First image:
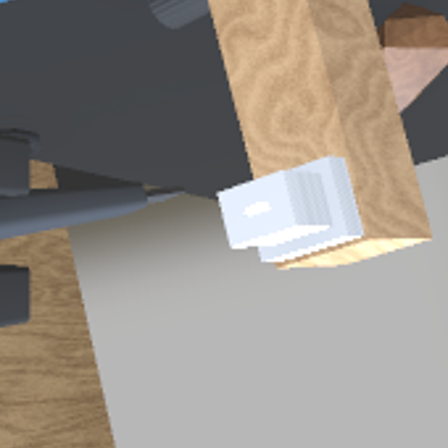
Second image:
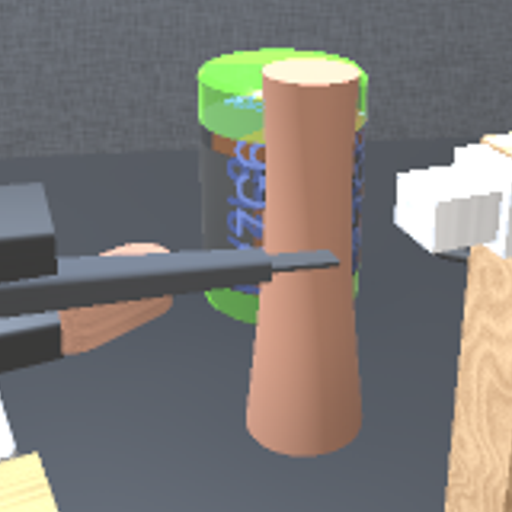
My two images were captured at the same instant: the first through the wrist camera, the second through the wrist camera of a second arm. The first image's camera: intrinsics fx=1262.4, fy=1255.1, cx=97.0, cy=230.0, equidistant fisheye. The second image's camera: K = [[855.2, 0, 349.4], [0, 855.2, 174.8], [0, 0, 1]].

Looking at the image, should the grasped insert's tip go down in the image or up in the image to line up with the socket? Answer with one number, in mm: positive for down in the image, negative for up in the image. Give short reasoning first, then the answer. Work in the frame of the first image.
Leading end at (173, 192), socket at (256, 209)
Gap along the axis ≈ 14.4 mm
Pushed straight in, it lands at (230, 194)
Its miss has a component of 13.4 px up in the image
Scale that way ≈ 7.03 px/mm
Offset = 13.4 / 7.03 = 1.9 mm
Answer: 1.9
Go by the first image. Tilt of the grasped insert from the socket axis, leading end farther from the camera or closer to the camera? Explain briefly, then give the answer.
If it were straight, the grasped insert would be seen about 34° from end-on
It's seen about 33° from end-on
Its rear end leans 34 - 33 = 1° closer to the camera, so its leading end points farther from the camera
Answer: Farther
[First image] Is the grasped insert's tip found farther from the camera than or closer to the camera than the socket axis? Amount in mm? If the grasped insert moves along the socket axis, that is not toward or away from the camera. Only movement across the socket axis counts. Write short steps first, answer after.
The first image: leading end at (173, 192), socket at (256, 209)
The second image: leading end at (334, 258), socket at (414, 212)
Let g be the gap along the axis, d the offset away from the first image's camera, and s the offset downward in the first image
s ≈ -1.9 mm
In the first image it looks 11.0 mm out along the axis: 0.51 g + 0.86 d + 0.01 s = 11.0
In the second image it looks 11.9 mm out along the axis: 0.88 g - 0.33 d - 0.34 s = 11.9
Solving: g = 14.4 mm, d = 4.3 mm
Answer: Farther, 4.3 mm
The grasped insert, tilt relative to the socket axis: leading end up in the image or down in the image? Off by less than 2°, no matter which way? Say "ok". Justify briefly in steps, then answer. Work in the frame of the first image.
Leading end at (173, 192)
30 mm back along its center line: (30, 212)
If it were straight, that would be at (24, 186)
The difference has a component of 25.2 px down in the image
At about 8.72 px/mm, that's 25.2 / 8.72 = 2.9 mm
Its rear end leans asin(2.9 / 30) = 6° that way, so its leading end points up in the image
Answer: Up
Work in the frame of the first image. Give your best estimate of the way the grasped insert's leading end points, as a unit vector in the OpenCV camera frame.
[0.59, -0.10, 0.80]
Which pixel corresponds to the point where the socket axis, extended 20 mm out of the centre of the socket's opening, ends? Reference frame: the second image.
(287, 234)
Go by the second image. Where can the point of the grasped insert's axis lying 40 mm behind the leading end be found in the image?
(24, 286)
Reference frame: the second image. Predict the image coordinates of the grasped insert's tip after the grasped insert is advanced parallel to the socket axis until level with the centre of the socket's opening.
(425, 241)
